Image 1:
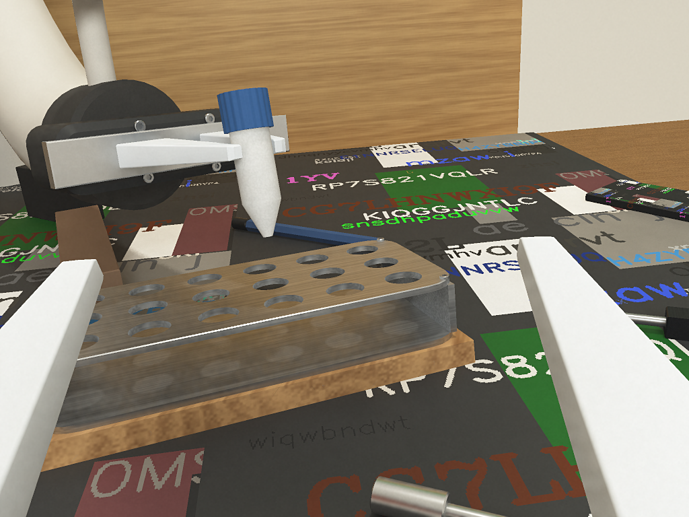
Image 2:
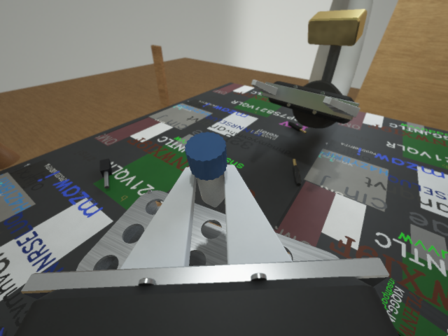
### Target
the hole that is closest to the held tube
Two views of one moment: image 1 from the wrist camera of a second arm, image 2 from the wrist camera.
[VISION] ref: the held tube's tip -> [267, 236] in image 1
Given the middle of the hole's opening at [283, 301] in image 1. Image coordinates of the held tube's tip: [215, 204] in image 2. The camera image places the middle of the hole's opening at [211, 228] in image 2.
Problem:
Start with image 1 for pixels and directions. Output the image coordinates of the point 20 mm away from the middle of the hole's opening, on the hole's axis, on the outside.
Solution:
[277, 254]
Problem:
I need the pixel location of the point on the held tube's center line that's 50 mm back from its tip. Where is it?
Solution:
[244, 106]
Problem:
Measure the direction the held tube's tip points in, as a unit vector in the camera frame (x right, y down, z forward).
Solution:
[0.15, 0.97, 0.17]
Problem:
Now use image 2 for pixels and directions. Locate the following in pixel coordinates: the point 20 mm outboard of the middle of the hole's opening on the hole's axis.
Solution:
[209, 214]
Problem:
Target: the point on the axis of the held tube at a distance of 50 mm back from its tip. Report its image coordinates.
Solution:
[206, 153]
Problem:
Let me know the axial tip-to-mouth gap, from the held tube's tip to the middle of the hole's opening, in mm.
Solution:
28.9 mm
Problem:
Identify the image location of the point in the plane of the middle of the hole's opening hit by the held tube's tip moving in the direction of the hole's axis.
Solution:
[217, 227]
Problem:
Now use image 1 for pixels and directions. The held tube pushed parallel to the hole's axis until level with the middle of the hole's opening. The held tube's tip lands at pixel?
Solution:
[277, 305]
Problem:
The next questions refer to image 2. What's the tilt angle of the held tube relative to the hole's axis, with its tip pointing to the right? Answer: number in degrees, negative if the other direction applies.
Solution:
+2.5
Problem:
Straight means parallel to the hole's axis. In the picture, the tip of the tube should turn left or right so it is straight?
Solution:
left
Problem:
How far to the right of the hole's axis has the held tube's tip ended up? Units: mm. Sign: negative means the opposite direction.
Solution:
+4.4
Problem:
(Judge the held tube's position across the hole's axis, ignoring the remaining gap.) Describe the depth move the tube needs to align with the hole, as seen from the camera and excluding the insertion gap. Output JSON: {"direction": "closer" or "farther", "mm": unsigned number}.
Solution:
{"direction": "closer", "mm": 0.9}
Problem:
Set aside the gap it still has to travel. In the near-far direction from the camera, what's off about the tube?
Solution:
It's too far from the camera.
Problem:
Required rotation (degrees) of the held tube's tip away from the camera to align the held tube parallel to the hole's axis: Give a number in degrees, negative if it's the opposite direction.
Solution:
-6.4
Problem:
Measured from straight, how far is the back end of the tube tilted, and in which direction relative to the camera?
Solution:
6.4°, toward the camera
